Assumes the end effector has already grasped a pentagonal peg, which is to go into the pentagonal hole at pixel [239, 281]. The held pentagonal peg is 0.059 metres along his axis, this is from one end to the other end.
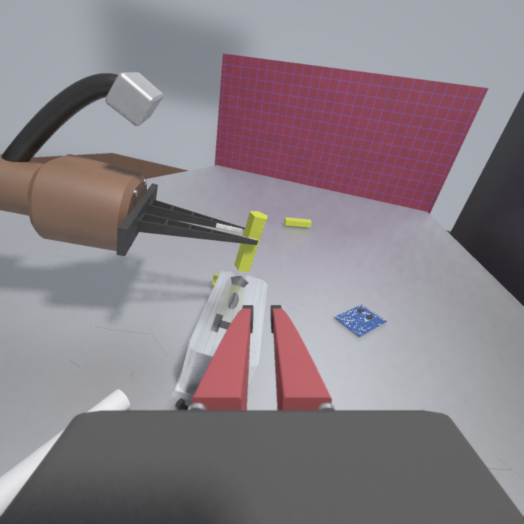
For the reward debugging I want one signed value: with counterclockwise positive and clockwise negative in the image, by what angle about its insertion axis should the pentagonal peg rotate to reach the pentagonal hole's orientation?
-14°

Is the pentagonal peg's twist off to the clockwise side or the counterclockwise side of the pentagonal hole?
counterclockwise

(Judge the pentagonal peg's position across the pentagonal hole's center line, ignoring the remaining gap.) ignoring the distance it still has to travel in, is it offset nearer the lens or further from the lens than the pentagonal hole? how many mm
further from the lens, 12.0 mm

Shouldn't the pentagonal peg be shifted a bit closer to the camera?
Yes
